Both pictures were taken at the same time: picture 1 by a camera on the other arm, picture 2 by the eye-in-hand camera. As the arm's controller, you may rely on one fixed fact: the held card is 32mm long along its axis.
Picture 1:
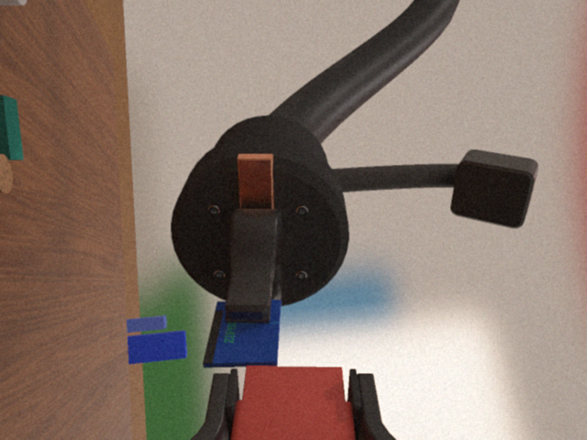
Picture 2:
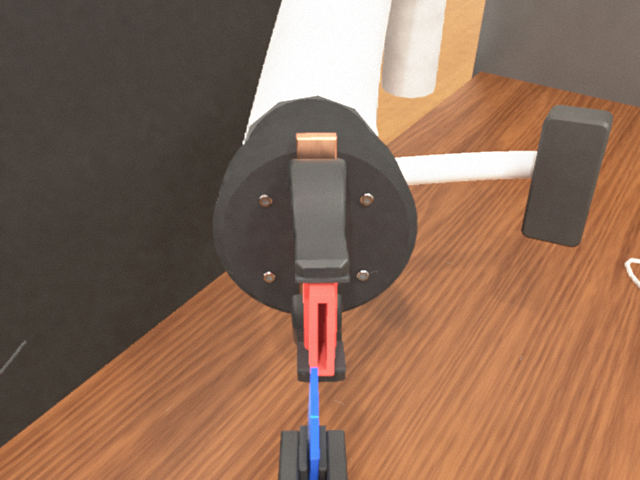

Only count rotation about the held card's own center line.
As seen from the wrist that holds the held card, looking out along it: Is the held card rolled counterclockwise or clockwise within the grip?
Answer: clockwise
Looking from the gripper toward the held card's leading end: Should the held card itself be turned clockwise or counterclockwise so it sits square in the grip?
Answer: counterclockwise
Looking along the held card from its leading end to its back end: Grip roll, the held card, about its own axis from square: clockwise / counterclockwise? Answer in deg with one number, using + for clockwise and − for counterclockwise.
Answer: -3
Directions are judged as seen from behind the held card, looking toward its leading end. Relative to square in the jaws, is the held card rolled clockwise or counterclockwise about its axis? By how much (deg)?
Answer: 3° clockwise
